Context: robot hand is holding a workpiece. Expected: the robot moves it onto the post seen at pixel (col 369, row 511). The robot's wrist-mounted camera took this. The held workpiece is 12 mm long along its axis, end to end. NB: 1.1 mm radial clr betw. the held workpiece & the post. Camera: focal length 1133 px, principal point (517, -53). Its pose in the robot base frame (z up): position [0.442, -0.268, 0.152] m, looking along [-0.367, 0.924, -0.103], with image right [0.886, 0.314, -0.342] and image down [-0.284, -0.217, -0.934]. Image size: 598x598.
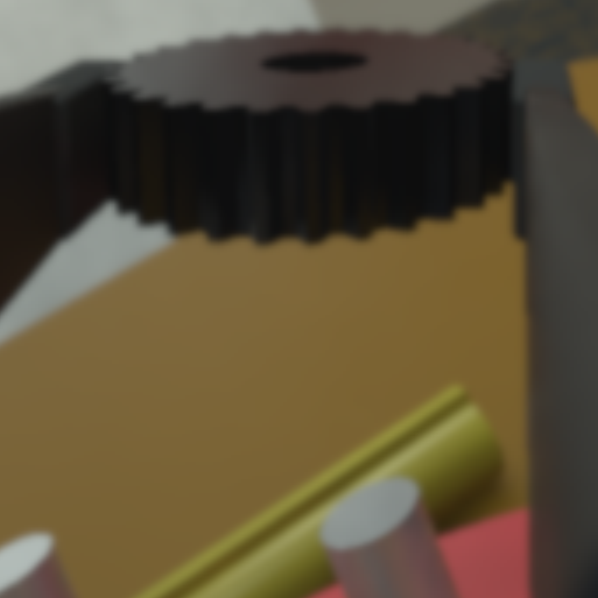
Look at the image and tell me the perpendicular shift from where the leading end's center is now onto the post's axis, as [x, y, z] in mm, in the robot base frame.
[5.6, -19.8, 0.0]
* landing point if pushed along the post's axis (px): (404, 395)
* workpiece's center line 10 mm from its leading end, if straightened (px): (283, 89)
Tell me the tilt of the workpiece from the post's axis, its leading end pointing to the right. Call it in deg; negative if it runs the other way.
-19
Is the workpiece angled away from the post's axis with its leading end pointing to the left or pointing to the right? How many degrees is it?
left, 19°
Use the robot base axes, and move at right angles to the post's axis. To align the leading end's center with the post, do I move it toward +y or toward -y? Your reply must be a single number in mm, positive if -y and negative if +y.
+19.8
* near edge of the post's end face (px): (377, 537)
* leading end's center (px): (317, 174)
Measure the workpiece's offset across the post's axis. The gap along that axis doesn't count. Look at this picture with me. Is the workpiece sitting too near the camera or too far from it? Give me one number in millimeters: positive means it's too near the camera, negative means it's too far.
-19.2 mm
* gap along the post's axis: 26.8 mm
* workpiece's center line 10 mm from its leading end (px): (315, 83)
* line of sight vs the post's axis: 62°
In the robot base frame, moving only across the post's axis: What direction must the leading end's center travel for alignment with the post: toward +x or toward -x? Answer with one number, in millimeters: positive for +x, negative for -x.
+5.6
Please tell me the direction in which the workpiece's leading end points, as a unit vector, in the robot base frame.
[-0.32, -0.12, -0.94]
